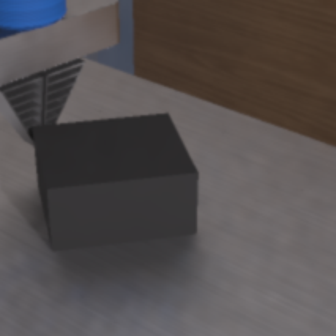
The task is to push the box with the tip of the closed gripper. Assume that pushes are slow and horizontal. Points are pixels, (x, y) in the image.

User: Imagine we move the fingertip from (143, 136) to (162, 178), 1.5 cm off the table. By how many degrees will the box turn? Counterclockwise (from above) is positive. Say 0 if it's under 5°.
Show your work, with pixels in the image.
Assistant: In the image, it goes mostly down.
The center of mass is at (112, 179). Projected to the push's height, it's at (113, 188).
The push's line passes right of the center of mass.
Pushing down, right of the center of mass, turns it clockwise.
Answer: -36
